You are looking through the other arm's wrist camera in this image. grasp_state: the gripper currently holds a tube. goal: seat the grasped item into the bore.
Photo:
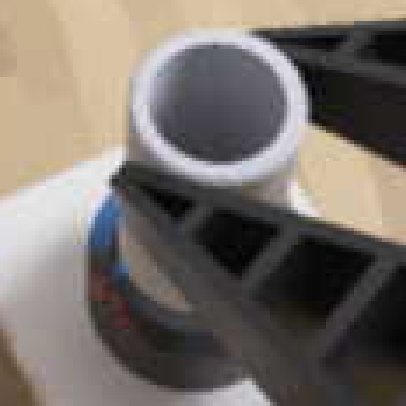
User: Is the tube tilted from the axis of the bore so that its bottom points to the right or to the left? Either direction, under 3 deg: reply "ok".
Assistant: ok

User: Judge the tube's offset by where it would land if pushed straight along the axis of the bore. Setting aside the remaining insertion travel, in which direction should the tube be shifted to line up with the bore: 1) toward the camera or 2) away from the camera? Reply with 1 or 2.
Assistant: 2
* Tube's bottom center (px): (196, 240)
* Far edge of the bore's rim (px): (210, 178)
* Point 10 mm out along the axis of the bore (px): (202, 227)
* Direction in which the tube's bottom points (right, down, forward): [-0.07, 0.52, 0.85]
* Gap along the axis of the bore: 8 mm
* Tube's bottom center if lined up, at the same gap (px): (201, 233)
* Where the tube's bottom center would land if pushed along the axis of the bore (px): (193, 260)
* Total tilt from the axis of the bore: 0 deg
